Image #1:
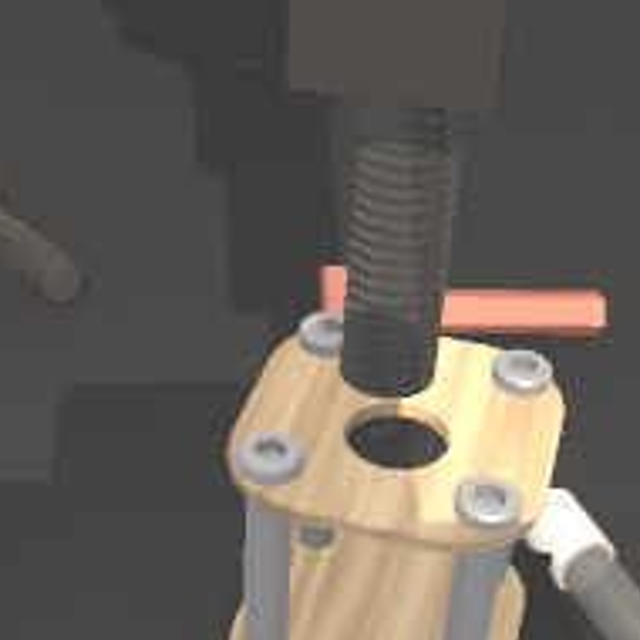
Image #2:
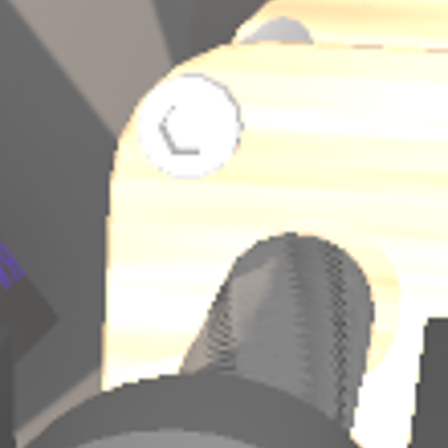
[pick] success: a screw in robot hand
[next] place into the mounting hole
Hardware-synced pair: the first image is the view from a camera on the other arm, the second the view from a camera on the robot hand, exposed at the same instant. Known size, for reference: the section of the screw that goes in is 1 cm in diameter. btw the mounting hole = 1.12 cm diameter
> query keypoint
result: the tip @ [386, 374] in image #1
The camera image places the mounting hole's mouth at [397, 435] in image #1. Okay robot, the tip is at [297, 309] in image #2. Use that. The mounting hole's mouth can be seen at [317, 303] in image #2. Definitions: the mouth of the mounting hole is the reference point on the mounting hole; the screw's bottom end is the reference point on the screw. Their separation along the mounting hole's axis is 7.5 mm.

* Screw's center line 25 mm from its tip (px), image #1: [409, 146]
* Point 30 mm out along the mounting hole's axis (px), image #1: [423, 183]
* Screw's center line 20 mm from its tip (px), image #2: [259, 413]
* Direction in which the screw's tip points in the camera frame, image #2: [-0.01, -0.01, 1.00]
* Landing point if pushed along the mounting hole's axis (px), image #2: [318, 277]
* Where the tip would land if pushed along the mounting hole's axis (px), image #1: [381, 431]
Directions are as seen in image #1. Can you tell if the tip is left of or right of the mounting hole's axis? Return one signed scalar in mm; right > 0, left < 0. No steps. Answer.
-2
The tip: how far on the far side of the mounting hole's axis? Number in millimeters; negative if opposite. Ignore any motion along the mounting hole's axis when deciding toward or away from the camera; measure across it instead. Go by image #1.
0
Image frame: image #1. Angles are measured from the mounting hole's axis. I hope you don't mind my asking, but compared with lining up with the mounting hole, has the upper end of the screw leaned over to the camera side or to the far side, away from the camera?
Far side
